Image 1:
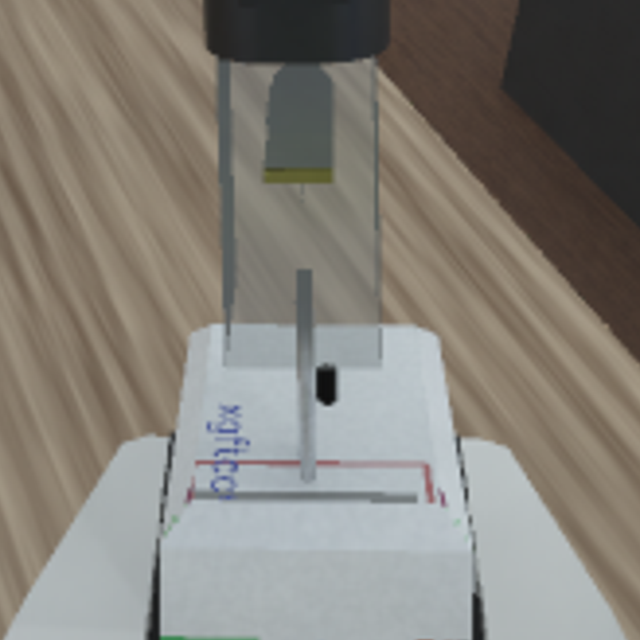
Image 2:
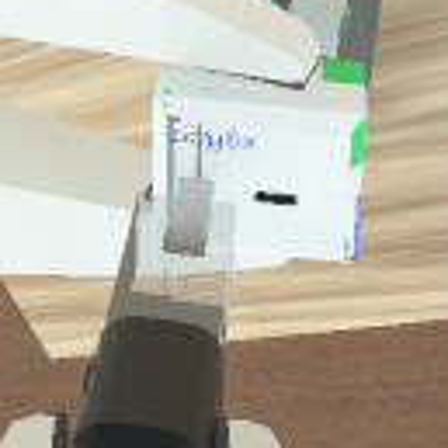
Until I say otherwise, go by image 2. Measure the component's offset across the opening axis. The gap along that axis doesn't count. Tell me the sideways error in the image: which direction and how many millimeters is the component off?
Left, 11.4 mm
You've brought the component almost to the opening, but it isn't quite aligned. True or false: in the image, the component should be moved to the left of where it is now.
False
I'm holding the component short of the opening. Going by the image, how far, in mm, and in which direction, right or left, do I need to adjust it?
11.4 mm, right
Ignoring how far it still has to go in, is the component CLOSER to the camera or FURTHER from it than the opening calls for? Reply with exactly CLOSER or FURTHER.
CLOSER
